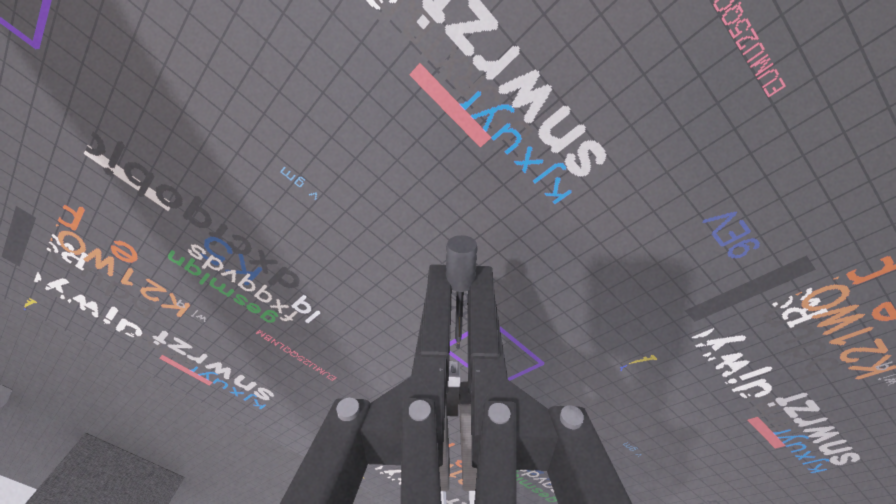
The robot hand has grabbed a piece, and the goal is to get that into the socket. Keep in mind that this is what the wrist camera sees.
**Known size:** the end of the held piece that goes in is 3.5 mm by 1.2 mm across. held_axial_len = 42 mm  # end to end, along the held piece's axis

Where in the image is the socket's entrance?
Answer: (453, 368)
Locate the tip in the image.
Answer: (458, 345)
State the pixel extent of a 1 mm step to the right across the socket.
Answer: 2.9
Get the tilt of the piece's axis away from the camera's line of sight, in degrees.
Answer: 41 deg
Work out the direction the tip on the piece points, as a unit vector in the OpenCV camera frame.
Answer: [-0.01, 0.80, 0.60]
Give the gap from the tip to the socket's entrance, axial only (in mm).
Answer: 7.8 mm
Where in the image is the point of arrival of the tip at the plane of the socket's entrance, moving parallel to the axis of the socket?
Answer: (457, 360)
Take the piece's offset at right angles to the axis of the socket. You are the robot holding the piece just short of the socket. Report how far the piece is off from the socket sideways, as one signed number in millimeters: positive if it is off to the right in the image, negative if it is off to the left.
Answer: +1.2 mm
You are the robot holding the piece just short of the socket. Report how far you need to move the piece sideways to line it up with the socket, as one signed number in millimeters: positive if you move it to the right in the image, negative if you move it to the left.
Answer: -1.2 mm
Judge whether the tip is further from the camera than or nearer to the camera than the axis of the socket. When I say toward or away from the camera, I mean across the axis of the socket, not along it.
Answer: Further
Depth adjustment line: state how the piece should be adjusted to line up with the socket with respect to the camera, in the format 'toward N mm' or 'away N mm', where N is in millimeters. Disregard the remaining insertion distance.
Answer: toward 3.6 mm
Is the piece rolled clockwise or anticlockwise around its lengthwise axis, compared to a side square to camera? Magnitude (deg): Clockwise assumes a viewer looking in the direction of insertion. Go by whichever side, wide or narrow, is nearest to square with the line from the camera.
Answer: Unclear from this view: somewhere between 14 deg clockwise and 14 deg anticlockwise. I'd look again from closer, or from another side.
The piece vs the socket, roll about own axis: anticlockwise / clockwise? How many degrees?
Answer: Hard to tell from this view: somewhere between 11 deg clockwise and 17 deg anticlockwise. I'd look again from closer, or from another side.
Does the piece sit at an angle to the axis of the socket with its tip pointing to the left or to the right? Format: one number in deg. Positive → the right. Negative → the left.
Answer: 0
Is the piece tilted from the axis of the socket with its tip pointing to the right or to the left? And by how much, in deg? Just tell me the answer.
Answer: 0 deg
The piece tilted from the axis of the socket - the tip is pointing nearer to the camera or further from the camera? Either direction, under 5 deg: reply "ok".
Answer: ok
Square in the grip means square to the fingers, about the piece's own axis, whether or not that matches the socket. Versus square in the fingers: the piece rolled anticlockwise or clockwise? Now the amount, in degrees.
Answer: Can't tell exactly from this view: somewhere between 23 deg clockwise and 6 deg anticlockwise. I'd look again from closer, or from another side.
